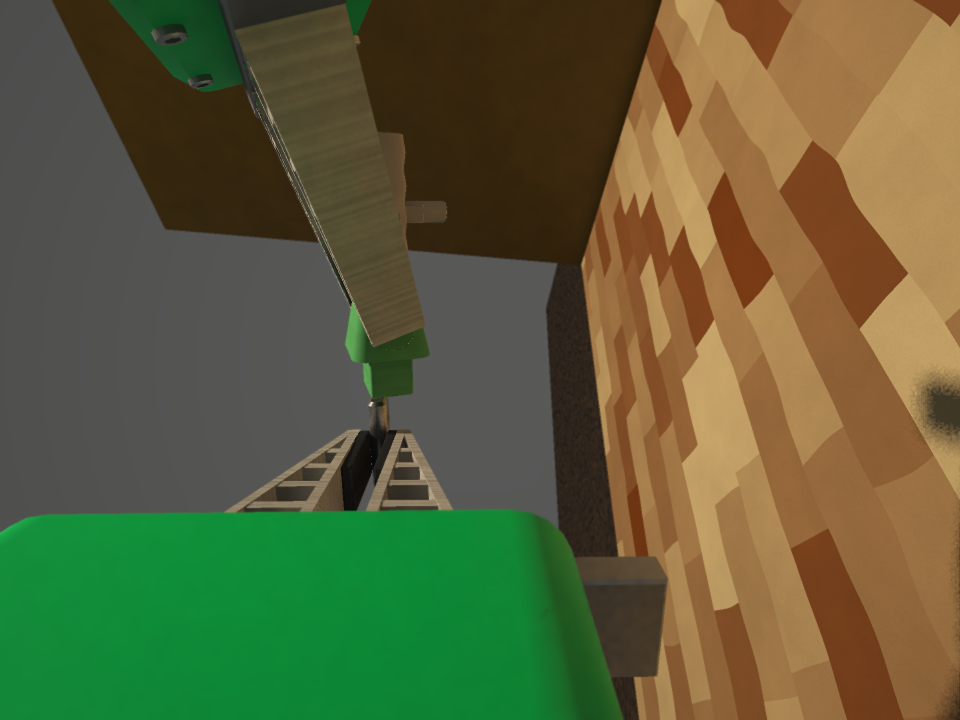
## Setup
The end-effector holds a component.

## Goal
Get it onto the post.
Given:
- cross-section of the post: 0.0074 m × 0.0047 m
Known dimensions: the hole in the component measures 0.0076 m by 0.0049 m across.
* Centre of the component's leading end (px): (388,387)
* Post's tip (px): (377,398)
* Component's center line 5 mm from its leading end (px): (387,368)
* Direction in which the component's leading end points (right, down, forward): [-0.02, 0.95, 0.31]
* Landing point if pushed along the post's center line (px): (388,397)
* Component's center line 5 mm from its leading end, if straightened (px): (386,368)
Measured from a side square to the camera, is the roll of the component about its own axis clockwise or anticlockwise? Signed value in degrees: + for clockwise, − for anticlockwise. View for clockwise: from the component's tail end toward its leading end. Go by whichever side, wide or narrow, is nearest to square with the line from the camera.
-10
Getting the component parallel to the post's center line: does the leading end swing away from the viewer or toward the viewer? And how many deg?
Toward, 1 degree
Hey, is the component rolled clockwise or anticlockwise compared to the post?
Anticlockwise
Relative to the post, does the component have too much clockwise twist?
No.
